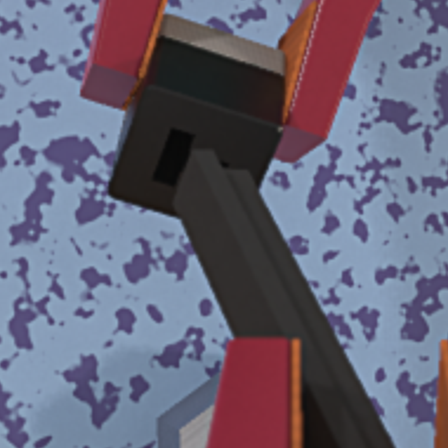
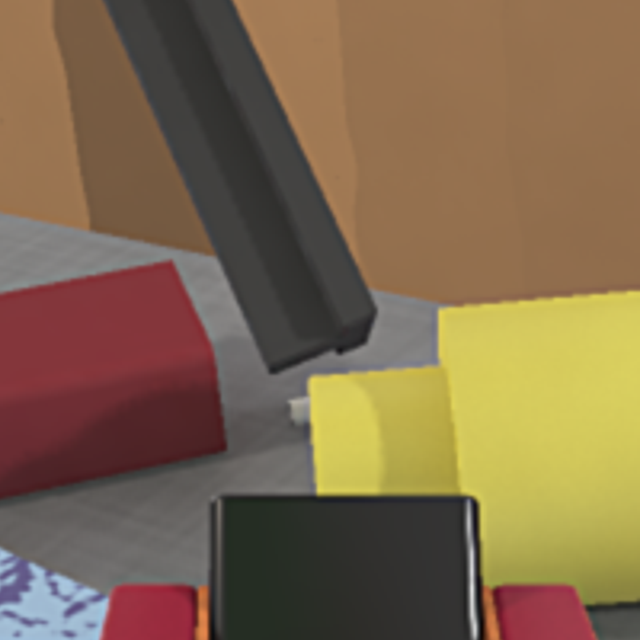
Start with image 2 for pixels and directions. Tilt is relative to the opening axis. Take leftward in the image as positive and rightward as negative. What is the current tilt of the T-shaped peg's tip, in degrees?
-23°

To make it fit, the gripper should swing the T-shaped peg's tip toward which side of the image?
Left

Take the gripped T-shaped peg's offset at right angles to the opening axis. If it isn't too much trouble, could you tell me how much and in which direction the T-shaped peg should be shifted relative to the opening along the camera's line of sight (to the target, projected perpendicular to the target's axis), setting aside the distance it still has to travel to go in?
7.9 mm away from the camera

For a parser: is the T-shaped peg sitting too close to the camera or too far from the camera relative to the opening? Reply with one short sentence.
It is too close to the camera.

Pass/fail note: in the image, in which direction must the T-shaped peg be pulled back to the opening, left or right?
Right

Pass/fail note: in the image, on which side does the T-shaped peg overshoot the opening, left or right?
Left

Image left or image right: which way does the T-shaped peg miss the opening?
Image left

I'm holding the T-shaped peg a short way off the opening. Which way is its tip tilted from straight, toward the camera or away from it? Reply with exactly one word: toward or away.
away

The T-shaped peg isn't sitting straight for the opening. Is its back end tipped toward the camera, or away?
Toward
